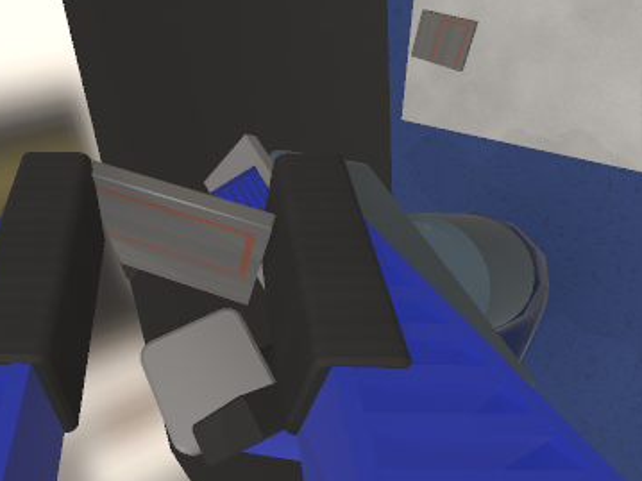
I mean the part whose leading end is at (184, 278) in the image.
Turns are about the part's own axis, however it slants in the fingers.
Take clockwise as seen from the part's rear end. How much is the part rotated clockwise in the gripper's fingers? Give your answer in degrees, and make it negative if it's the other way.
19.5
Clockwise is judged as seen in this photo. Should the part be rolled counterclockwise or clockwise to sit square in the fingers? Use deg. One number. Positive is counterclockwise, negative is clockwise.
19.5
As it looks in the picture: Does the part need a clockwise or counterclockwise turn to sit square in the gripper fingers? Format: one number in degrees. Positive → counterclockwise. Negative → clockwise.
19.5
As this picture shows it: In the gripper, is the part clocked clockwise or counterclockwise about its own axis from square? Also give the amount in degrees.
clockwise, 19.5 degrees
